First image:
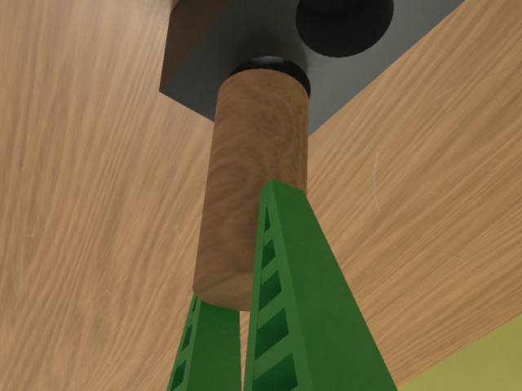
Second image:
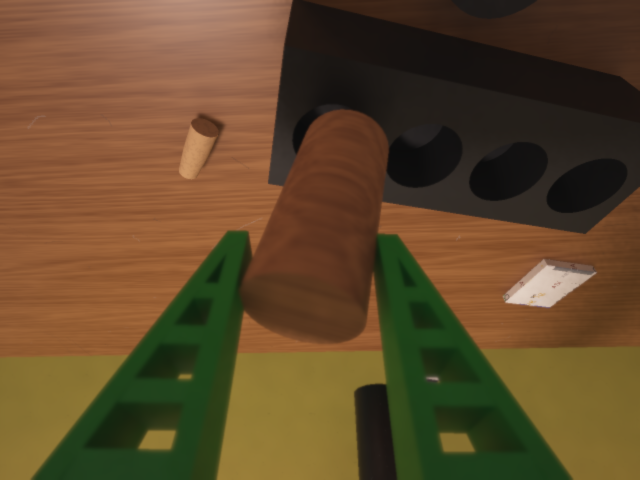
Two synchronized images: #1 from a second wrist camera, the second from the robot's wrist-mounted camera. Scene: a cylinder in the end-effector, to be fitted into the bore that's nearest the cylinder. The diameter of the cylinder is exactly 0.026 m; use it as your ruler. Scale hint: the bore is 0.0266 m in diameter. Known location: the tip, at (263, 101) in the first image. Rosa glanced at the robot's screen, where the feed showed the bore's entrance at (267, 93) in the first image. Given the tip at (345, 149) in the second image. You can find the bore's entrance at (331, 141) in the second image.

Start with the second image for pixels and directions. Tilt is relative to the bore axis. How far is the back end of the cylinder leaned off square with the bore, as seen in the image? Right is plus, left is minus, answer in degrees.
-11°
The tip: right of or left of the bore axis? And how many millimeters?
right, 4.3 mm
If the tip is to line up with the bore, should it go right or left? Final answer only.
left
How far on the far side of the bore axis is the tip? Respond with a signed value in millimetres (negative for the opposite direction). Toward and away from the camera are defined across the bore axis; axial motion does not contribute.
-3.7
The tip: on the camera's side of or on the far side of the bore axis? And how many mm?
camera's side, 3.7 mm
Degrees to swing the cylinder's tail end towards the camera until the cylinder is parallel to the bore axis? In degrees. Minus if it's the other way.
-1
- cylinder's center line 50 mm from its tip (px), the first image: (250, 262)
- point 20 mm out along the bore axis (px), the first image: (270, 138)
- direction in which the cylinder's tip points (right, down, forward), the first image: [0.06, -0.87, 0.50]
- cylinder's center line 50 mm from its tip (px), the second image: (309, 281)
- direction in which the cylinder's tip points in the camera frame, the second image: [0.20, -0.73, 0.65]
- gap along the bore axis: 10.6 mm
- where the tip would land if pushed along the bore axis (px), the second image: (344, 131)
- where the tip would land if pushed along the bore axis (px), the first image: (261, 78)
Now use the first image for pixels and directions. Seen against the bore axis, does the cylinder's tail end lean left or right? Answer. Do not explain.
left
